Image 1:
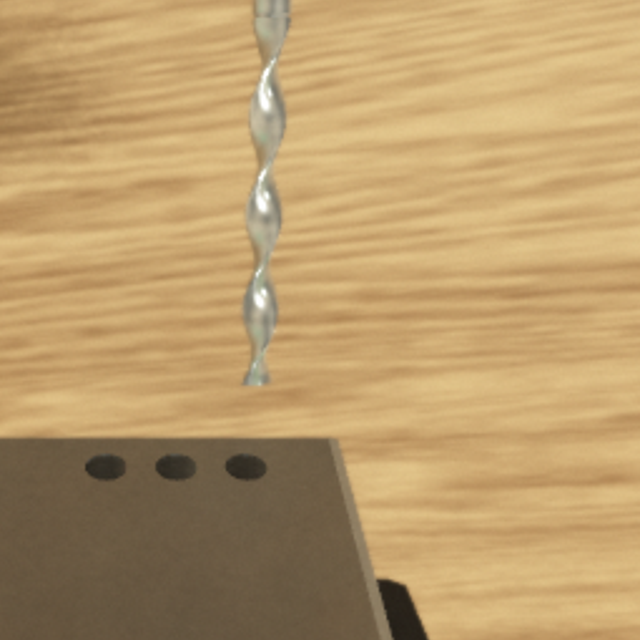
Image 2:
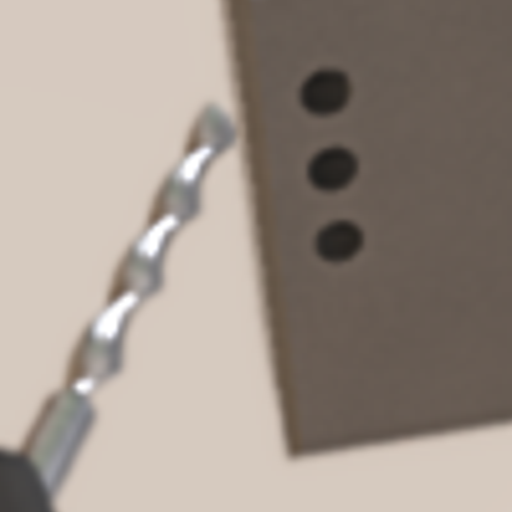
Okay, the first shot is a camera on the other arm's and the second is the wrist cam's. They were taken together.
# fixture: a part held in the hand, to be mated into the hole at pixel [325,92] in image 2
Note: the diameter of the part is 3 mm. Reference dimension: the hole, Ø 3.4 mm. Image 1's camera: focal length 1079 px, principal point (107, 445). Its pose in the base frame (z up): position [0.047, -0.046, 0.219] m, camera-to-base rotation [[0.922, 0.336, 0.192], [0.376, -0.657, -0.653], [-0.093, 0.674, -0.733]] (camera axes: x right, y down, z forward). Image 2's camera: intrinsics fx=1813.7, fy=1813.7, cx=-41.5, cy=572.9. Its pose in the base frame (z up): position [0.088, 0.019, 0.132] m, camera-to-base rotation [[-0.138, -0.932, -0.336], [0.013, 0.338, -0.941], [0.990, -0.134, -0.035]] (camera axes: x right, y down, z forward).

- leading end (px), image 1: (257, 383)
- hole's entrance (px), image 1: (246, 467)
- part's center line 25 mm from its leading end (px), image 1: (269, 65)
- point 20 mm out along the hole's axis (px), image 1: (269, 242)
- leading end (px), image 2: (221, 121)
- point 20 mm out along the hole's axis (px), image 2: (376, 267)
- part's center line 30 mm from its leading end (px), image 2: (62, 428)
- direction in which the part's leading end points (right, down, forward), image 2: [0.36, -0.69, 0.63]
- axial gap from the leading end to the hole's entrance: 3 mm
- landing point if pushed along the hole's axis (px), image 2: (215, 94)
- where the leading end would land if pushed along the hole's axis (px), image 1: (253, 416)
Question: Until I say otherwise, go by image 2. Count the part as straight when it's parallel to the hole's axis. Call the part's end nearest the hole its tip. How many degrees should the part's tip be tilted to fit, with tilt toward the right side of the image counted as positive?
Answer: -21°
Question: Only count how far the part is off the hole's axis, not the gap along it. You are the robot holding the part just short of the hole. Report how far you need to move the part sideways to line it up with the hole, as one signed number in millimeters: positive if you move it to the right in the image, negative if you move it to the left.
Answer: +7 mm
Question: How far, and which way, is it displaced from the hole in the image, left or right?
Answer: 7 mm left
